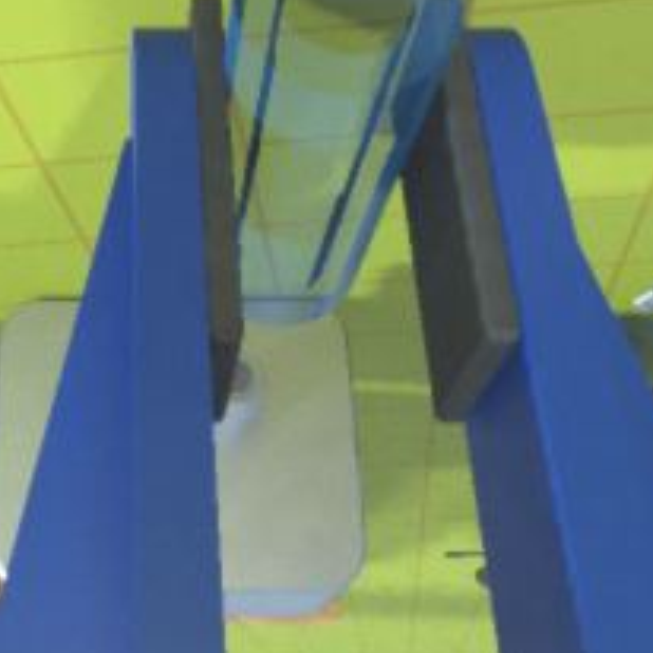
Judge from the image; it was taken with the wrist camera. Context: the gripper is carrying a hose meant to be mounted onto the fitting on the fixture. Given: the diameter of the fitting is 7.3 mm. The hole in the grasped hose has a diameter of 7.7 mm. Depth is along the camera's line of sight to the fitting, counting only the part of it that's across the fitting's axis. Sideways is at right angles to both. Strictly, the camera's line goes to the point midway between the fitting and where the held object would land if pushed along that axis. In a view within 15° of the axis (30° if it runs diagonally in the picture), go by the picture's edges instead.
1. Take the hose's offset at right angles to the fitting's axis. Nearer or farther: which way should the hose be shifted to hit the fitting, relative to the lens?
Nearer
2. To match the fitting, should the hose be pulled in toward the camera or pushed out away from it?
Pulled in
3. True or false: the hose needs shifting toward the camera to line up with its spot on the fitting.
True
